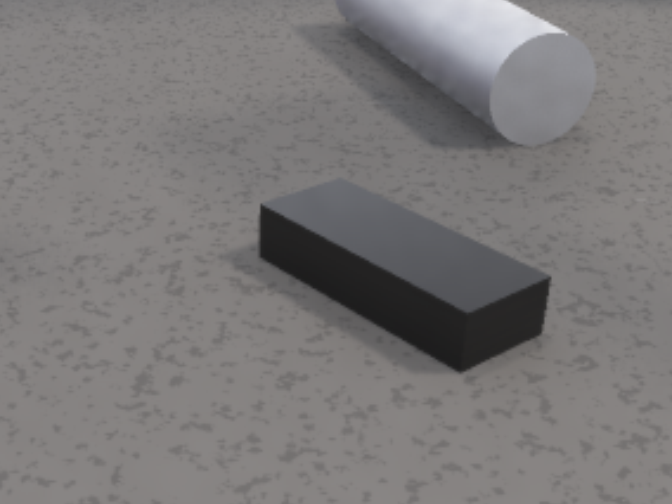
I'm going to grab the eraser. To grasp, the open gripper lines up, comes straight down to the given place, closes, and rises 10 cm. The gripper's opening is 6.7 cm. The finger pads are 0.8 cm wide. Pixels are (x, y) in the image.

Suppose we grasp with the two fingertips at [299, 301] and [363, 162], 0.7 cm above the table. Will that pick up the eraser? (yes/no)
yes
